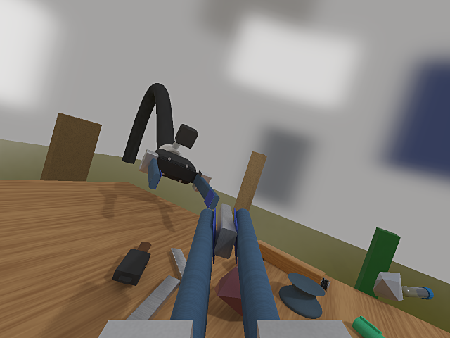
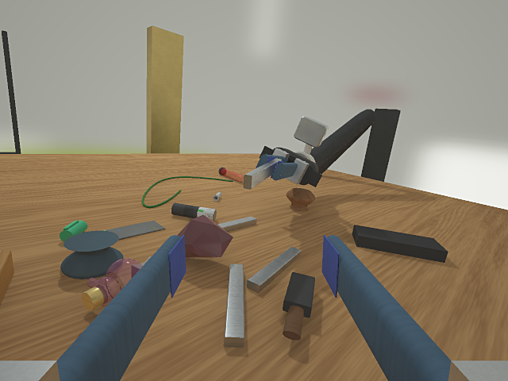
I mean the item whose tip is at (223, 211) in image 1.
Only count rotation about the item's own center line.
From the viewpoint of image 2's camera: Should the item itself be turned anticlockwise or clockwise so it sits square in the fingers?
clockwise
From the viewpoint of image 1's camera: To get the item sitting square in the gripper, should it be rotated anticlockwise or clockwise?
anticlockwise
